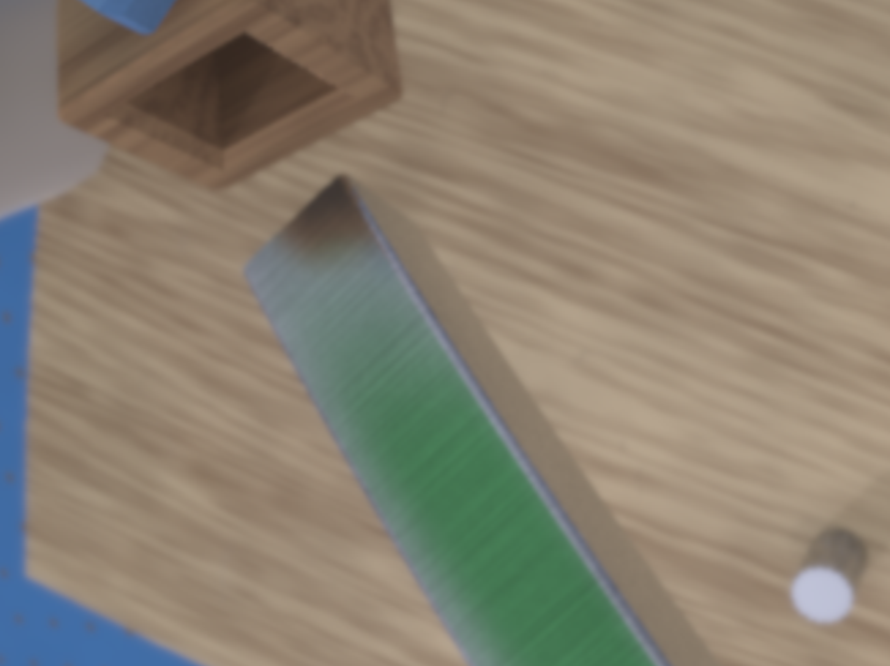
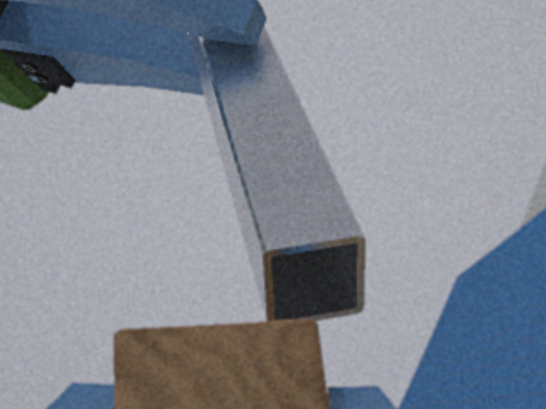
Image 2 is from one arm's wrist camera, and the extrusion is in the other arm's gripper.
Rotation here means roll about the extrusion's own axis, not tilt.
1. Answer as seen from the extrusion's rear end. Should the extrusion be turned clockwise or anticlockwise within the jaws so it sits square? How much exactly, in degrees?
18° clockwise
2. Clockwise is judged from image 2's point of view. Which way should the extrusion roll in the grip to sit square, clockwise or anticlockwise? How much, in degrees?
18° anticlockwise
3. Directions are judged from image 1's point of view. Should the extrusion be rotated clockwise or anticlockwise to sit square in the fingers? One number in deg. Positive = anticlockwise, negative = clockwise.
-18
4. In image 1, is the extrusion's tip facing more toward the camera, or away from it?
Away
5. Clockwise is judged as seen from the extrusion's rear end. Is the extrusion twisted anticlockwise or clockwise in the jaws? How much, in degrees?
18° anticlockwise
